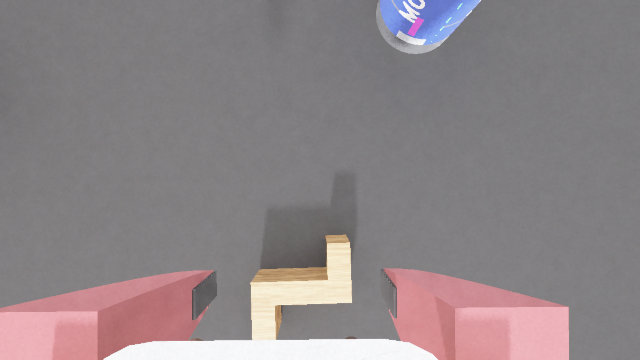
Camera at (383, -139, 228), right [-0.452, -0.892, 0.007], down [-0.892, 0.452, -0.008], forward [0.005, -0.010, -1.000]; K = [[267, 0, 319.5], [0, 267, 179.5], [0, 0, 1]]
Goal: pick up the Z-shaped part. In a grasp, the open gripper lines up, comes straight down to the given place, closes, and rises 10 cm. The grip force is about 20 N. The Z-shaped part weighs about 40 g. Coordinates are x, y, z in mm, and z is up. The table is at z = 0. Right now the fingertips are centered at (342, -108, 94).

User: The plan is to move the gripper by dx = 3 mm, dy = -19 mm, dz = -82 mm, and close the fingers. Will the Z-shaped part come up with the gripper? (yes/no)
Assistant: yes

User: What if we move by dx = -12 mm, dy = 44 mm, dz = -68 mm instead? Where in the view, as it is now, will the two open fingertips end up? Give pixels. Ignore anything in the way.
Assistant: (205, 290) and (314, 289)

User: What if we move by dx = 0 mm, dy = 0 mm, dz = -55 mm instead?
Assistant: (246, 253) and (362, 252)

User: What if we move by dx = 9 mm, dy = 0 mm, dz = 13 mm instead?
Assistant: (197, 276) and (378, 275)

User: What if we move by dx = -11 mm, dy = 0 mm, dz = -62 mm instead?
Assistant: (256, 264) and (367, 263)

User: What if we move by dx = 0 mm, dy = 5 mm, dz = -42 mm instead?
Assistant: (234, 262) and (359, 261)

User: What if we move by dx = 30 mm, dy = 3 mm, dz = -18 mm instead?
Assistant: (200, 227) and (345, 225)

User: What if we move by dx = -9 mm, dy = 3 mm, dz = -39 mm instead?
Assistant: (241, 275) and (368, 273)
